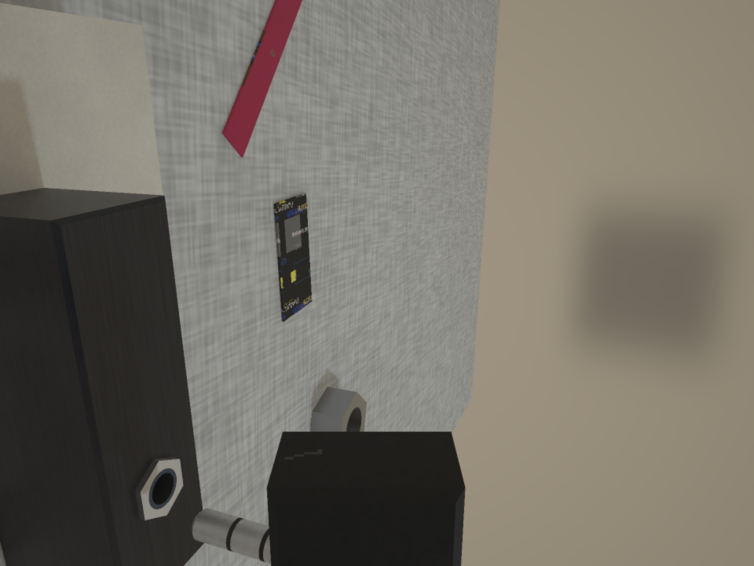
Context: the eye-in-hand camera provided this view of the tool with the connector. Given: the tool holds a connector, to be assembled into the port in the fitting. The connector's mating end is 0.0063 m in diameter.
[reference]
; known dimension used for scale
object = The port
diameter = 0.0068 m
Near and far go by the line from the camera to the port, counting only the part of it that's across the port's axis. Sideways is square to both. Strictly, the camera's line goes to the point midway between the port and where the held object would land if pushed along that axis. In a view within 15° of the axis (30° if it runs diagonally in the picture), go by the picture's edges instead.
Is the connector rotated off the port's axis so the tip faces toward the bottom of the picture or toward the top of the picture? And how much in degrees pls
0 degrees
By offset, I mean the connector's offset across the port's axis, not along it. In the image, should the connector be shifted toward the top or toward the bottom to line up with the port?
Toward the top
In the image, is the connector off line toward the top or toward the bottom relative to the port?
Toward the bottom
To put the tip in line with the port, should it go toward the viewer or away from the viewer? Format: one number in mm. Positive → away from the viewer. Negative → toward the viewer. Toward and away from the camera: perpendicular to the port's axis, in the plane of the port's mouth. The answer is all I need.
0.4
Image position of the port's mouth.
(163, 488)
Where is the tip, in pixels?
(198, 522)
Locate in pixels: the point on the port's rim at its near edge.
(154, 485)
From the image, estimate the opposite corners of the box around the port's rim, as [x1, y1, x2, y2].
[151, 472, 173, 504]
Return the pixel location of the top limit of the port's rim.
(169, 472)
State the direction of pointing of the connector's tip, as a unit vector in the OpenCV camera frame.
[-0.93, -0.11, 0.34]
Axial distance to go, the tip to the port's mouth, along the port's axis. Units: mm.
11.8 mm
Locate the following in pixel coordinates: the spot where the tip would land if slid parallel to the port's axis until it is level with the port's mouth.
(153, 509)
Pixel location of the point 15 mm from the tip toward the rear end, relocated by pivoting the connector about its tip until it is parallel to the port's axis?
(261, 541)
